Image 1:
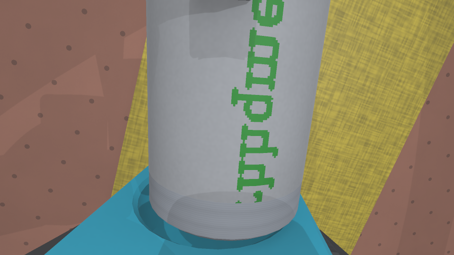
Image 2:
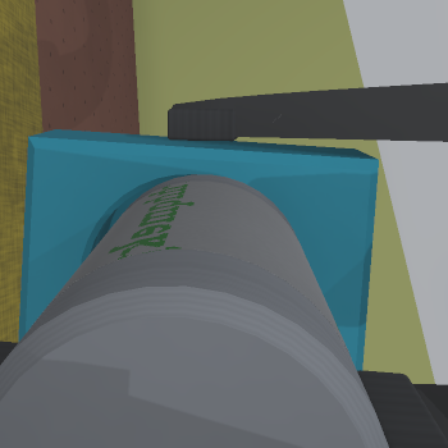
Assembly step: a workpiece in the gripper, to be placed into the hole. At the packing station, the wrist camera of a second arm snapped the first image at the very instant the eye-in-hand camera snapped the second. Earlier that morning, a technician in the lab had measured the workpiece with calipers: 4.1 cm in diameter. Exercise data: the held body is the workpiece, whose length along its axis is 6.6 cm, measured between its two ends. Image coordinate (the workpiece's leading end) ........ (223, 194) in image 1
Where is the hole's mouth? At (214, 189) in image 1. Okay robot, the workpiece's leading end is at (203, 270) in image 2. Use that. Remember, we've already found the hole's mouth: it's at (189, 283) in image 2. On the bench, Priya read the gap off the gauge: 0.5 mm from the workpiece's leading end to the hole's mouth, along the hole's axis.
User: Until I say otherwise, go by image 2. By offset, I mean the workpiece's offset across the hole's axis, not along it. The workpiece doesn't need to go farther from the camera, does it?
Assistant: Yes, it does.
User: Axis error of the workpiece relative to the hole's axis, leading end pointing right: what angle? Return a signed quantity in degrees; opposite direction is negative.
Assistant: 1
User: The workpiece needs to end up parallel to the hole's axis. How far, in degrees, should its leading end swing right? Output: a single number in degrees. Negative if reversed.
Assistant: -1
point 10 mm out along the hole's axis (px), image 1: (215, 159)
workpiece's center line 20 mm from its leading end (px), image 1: (227, 127)
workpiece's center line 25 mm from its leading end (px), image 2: (196, 323)
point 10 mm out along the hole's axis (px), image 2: (186, 302)
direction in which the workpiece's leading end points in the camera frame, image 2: [0.04, -0.05, 1.00]
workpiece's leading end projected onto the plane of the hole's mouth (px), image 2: (203, 270)
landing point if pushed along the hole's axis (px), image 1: (223, 195)
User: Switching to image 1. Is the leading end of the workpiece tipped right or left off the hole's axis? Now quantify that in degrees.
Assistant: 0 degrees
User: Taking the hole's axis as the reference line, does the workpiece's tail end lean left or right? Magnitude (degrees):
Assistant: 0 degrees
